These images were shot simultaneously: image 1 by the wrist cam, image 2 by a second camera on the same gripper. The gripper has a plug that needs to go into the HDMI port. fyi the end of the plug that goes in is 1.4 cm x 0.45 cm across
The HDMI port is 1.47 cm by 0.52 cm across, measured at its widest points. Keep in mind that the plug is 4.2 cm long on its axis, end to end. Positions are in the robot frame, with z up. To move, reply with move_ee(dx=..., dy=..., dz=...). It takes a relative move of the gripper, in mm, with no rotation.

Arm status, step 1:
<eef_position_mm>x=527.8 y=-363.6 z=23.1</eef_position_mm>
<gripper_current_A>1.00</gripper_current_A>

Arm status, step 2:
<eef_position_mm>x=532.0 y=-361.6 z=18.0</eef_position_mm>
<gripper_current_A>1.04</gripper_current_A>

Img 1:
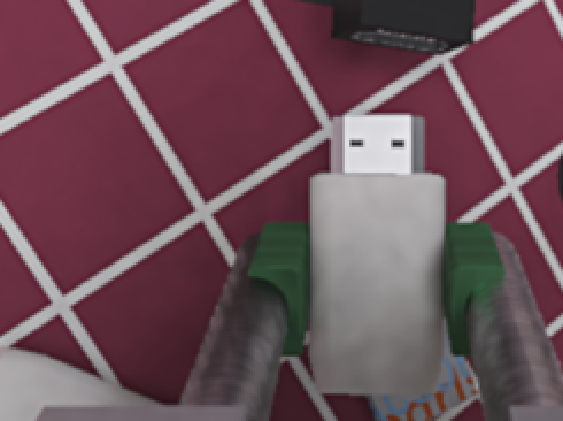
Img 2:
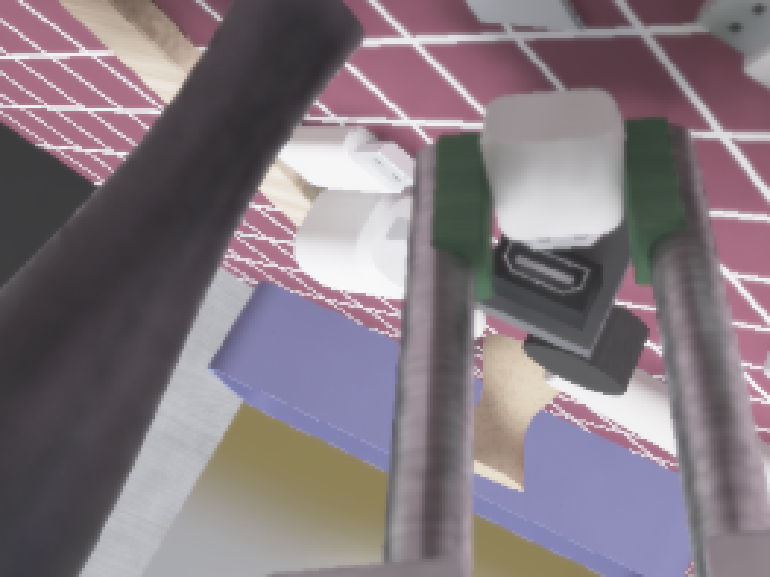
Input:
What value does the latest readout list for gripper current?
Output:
1.04 A
